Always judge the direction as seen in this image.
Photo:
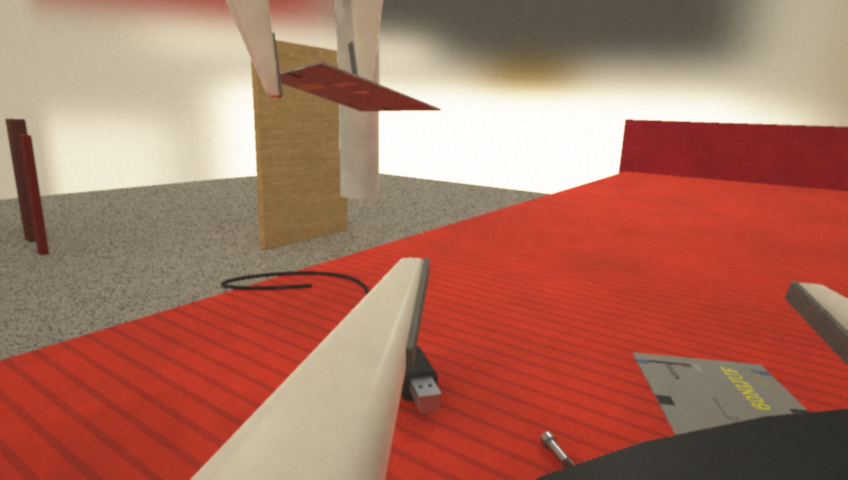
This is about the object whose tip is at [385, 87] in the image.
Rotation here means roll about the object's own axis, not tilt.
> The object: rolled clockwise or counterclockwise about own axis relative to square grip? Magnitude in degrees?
16 degrees clockwise
